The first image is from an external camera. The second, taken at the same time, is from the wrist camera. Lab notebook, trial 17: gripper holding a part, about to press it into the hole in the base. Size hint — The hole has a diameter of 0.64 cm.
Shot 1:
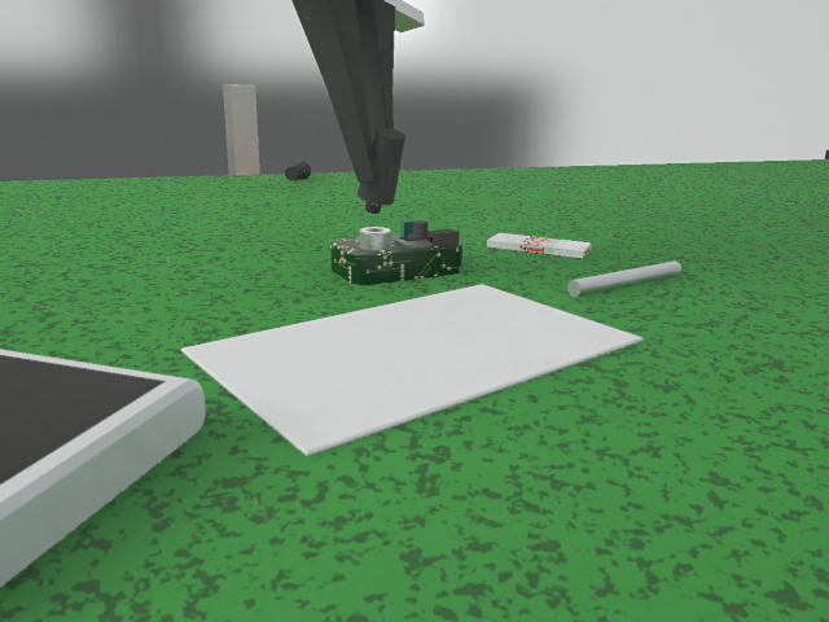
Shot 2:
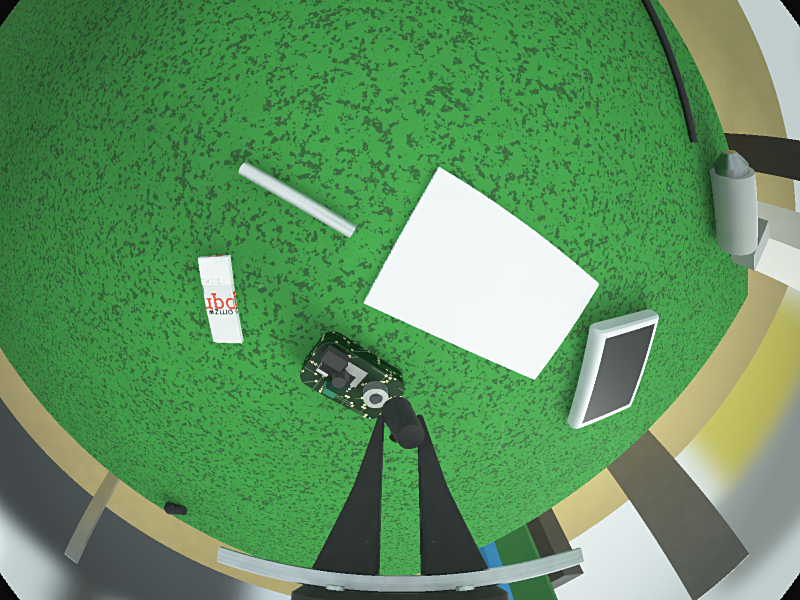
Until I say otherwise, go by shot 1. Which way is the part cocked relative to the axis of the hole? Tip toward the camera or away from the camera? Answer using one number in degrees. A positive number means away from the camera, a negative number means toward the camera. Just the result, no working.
15

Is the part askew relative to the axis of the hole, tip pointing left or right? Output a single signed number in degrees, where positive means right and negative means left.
-13

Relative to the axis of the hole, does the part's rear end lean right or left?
Right

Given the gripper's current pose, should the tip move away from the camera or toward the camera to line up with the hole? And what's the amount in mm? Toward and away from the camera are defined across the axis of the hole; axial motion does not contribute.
Away, 8.0 mm

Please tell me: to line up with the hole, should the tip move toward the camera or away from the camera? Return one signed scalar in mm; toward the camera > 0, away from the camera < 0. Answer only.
-8.0

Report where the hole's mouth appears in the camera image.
(375, 229)

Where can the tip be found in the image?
(372, 210)

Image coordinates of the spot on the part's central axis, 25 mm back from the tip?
(388, 143)

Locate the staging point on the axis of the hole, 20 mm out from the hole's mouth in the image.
(375, 175)

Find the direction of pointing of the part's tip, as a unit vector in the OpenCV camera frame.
[-0.25, 0.82, 0.52]

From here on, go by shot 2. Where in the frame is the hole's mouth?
(375, 399)

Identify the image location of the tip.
(394, 406)

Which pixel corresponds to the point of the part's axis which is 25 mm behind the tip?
(408, 432)

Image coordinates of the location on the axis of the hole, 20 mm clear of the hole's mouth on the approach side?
(377, 430)

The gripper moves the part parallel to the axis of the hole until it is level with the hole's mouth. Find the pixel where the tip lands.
(392, 394)

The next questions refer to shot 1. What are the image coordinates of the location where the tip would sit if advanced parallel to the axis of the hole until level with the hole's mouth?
(372, 234)

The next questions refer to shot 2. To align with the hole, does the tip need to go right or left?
Left

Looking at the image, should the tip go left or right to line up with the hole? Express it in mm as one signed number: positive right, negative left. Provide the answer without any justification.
-7.8
